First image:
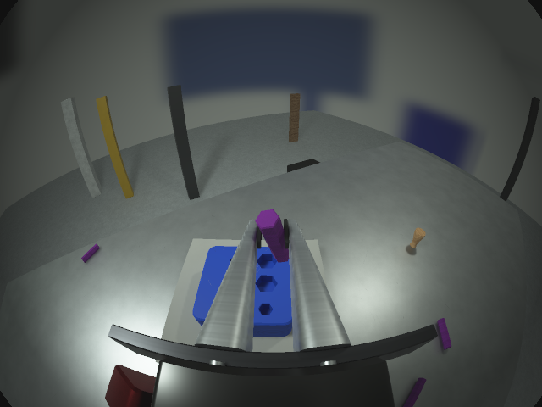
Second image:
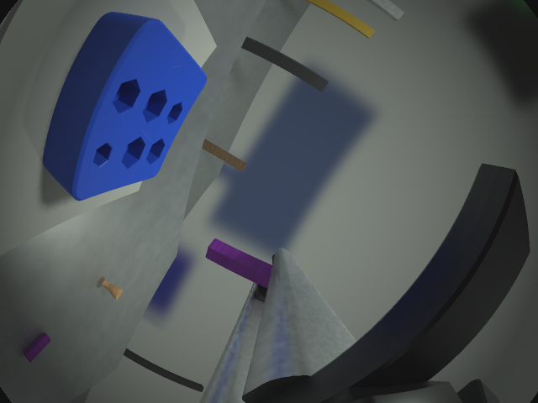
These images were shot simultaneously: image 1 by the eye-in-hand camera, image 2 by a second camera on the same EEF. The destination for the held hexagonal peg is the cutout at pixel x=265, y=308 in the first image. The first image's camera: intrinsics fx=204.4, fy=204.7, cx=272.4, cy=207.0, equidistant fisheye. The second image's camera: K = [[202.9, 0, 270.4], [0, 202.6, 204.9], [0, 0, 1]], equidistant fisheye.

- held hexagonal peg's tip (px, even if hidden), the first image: (282, 255)
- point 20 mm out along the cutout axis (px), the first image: (265, 299)
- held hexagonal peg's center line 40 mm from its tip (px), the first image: (270, 225)
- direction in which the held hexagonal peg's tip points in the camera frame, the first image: [0.20, 0.58, 0.79]
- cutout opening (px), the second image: (103, 155)
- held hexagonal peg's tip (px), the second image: (211, 248)
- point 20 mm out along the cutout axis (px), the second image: (126, 172)
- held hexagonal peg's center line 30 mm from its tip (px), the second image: (264, 274)
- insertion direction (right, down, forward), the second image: [-0.85, -0.50, -0.15]
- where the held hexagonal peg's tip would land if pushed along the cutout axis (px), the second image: (103, 176)
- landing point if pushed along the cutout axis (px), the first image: (279, 304)
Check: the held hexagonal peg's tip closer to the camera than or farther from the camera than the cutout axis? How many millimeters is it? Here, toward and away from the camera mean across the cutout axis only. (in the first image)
farther, 5 mm
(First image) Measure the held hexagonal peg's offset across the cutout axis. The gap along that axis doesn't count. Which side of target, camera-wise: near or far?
Far.
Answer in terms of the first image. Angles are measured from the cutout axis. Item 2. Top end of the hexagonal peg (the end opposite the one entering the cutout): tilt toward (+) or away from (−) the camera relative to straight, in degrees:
17°
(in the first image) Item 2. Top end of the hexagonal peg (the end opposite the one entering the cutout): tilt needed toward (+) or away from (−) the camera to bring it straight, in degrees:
-17°
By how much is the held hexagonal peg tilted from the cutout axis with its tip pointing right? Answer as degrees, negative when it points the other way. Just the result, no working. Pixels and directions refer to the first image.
12
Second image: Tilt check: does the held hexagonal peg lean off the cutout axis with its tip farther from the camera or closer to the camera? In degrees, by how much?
farther, 20°
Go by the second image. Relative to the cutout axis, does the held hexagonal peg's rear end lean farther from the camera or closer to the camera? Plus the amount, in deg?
closer, 20°
